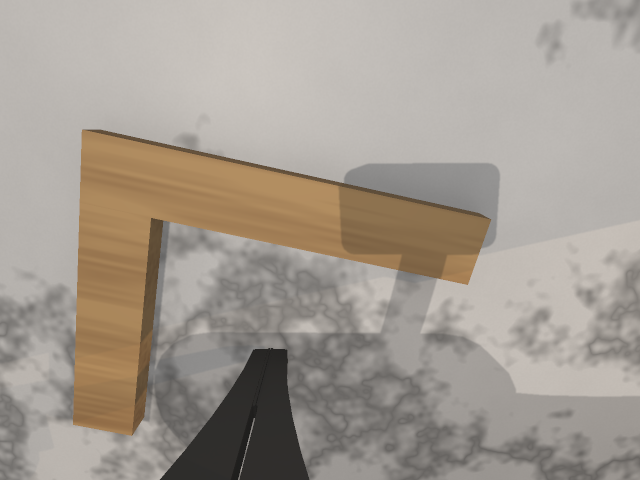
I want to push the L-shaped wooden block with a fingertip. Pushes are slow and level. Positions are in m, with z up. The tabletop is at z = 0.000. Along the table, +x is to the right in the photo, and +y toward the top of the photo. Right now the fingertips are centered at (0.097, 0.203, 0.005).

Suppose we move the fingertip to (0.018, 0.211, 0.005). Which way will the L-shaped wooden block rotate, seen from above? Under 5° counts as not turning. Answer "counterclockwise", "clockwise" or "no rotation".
clockwise

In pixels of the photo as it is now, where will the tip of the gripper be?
(62, 333)
